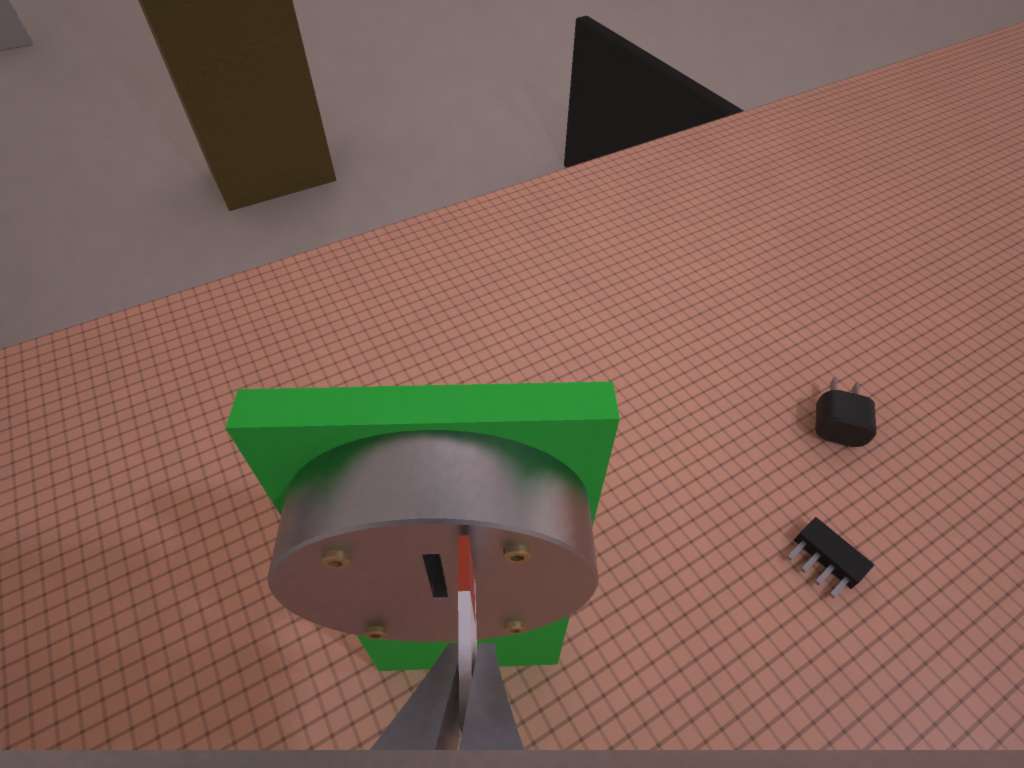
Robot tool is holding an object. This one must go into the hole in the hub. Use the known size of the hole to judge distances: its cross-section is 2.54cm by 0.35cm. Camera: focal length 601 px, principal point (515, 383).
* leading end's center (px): (467, 560)
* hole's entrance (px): (436, 578)
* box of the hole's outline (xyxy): [421, 554, 448, 598]
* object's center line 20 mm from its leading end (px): (469, 665)
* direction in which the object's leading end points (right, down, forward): [-0.07, -0.77, 0.63]
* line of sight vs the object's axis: 67°
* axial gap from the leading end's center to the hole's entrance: 1 mm
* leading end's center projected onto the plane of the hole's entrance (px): (467, 554)
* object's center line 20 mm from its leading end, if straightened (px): (465, 665)
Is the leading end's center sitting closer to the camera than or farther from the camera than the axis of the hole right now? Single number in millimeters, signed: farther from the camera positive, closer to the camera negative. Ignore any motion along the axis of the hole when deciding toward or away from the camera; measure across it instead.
-13
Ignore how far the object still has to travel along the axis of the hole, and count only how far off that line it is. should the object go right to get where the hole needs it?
no
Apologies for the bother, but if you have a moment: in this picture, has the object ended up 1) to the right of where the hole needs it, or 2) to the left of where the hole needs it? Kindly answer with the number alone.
1
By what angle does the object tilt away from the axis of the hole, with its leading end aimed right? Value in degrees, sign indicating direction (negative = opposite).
-2
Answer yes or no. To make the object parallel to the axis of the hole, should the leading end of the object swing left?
no
